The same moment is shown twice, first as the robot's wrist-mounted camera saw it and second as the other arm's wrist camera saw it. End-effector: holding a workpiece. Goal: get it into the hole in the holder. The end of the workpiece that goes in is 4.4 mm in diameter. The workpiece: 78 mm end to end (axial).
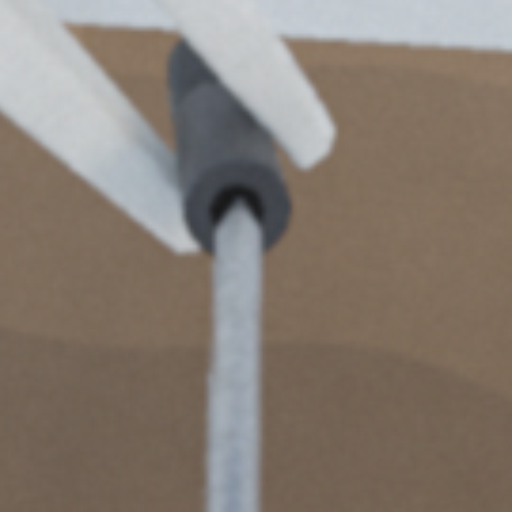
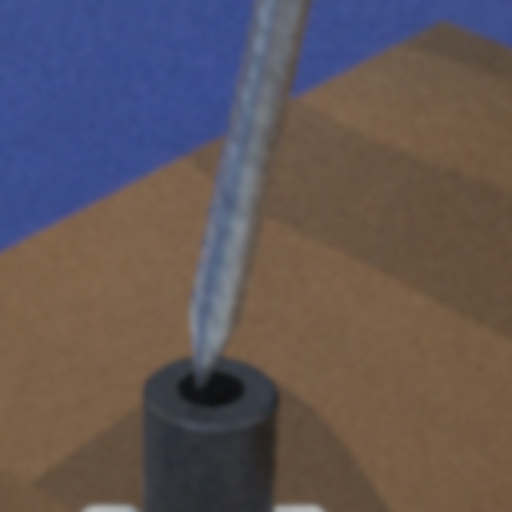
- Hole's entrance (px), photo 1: [236, 210]
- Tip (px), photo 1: [239, 201]
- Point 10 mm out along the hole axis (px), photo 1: [244, 247]
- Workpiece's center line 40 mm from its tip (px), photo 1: [232, 462]
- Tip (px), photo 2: [200, 386]
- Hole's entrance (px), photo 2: [210, 388]
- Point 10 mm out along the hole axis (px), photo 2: [213, 280]
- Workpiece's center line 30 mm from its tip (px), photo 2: [274, 36]
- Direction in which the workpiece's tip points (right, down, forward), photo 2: [-0.18, 0.96, 0.22]
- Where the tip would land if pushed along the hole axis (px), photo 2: [199, 393]
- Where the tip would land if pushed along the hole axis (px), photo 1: [239, 199]

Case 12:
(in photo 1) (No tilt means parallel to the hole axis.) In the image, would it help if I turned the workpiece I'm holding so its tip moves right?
No

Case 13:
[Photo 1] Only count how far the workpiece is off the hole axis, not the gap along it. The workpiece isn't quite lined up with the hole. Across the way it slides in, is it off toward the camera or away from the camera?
toward

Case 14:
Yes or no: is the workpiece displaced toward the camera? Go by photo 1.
Yes

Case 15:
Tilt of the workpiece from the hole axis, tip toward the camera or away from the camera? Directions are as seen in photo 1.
Toward

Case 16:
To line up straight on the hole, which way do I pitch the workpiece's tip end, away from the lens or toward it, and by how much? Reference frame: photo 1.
Away from the lens, 10°

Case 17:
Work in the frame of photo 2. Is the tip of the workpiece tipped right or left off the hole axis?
Left

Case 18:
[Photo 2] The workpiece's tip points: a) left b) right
a
